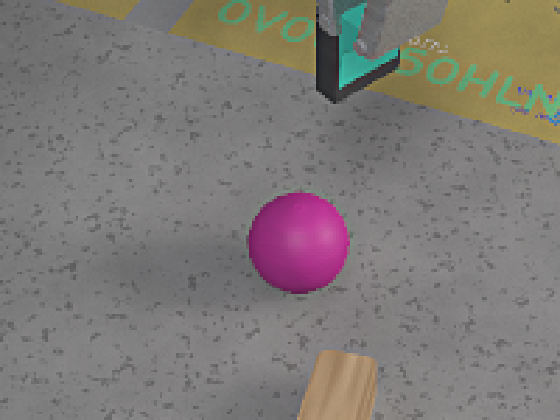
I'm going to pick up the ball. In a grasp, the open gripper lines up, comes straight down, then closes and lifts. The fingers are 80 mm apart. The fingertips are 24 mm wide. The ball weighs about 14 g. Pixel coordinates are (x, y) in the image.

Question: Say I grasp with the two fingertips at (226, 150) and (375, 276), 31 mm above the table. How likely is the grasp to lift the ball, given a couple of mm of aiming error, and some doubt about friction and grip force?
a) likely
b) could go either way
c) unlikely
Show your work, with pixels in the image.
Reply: Way in: clear.
The fingers overlap it by 4 mm from their tips.
They meet a corner or a slope.
That's too steep for friction to hold.
Answer: c
